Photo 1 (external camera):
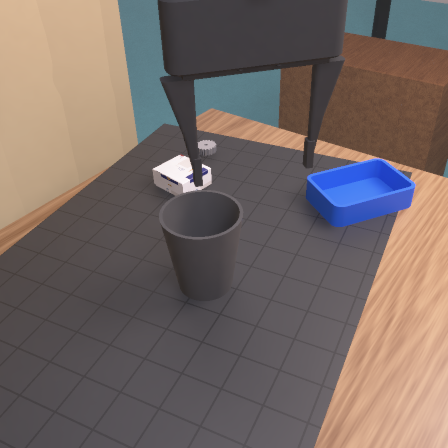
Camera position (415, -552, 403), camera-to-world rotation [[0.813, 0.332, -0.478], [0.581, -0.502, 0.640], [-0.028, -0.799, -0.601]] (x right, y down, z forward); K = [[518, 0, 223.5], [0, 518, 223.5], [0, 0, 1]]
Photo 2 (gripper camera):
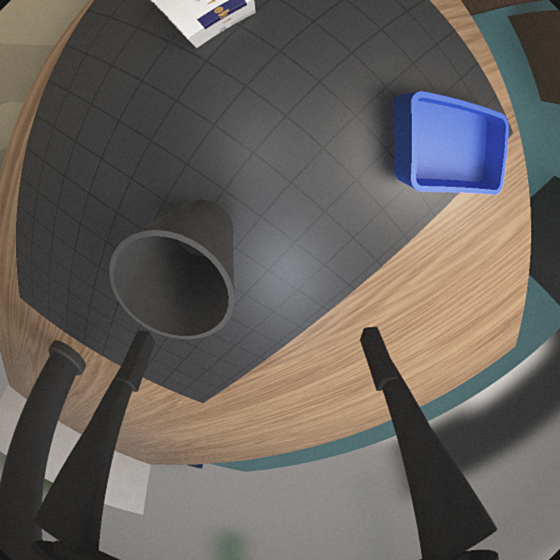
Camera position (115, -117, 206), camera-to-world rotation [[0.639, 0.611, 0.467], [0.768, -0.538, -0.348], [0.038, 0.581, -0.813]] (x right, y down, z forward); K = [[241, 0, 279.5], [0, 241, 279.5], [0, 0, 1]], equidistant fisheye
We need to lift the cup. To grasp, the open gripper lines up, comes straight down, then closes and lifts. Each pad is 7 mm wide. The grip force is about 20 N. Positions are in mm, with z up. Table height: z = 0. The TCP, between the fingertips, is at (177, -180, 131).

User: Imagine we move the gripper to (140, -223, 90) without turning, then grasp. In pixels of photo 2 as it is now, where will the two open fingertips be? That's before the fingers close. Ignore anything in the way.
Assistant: (107, 287) and (250, 284)

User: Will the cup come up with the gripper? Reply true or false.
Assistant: true
